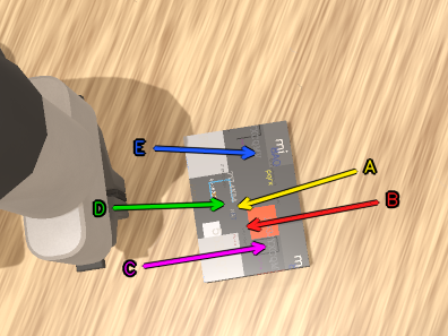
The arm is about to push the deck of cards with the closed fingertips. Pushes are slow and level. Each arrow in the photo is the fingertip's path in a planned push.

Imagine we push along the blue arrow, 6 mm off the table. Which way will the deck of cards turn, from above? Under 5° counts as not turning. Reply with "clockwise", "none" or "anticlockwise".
clockwise

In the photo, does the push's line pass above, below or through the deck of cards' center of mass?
Above it

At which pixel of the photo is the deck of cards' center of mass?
(246, 202)

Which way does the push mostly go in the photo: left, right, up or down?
right
